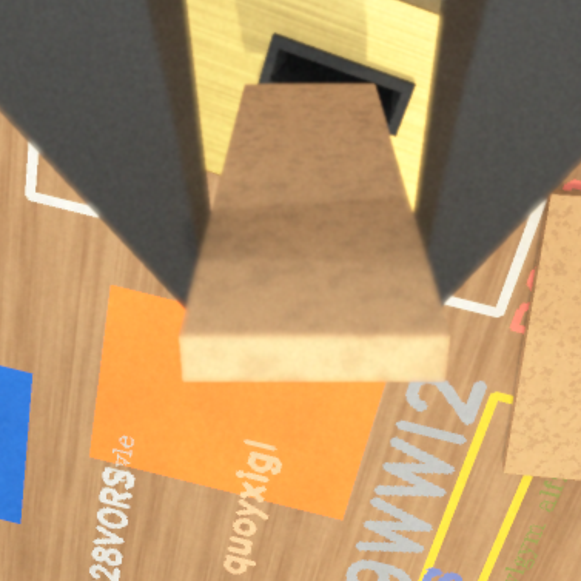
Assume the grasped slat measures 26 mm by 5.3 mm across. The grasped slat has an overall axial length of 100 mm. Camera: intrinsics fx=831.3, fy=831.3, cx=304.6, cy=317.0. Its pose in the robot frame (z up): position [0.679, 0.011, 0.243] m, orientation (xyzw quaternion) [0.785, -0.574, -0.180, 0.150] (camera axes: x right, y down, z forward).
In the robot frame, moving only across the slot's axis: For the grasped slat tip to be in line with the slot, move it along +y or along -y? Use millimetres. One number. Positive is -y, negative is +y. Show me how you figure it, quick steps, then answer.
Move right ≈ 4.2 mm, along [0.28, -0.96, 0.00]
Move toward the bottom of the picture ≈ 0.5 mm, along [-0.96, -0.28, 0.00]
y: 4.2 × -0.96 + 0.5 × -0.28 = -4.2 mm
=> 4.2
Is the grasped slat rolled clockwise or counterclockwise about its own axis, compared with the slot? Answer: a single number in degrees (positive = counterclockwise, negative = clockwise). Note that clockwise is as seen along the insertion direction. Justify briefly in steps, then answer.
Across its leading end, its midline runs from (245, 96) to (373, 96)
Matched to the slot, that would run from (247, 76) to (370, 116)
So it's rolled about 18° counterclockwise
=> 18
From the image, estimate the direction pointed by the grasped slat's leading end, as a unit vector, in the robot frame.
[0.02, 0.12, -0.99]
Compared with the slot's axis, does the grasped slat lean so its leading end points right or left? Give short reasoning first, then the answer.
Leading end at (309, 96)
50 mm back along its center line: (311, 182)
If it were straight, that would be at (273, 165)
The difference has a component of 36.9 px right
At about 6.66 px/mm, that's 36.9 / 6.66 = 5.5 mm
Its rear end leans asin(5.5 / 50) = 6° that way, so its leading end points left
=> left
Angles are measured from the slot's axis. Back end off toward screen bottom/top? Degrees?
Toward screen bottom, 3°
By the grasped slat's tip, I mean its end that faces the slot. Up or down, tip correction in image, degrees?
Down 3°
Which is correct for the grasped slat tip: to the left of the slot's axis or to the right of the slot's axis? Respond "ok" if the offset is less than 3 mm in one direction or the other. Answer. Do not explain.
left
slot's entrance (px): (335, 86)
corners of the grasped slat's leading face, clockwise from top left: (244, 83), (374, 83), (373, 109), (245, 109)
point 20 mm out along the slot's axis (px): (327, 106)
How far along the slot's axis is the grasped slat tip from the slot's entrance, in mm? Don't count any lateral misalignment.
Can't tell exactly from nearly end-on: about 8 to 28 mm. A look from the side would settle it.
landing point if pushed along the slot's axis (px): (316, 84)
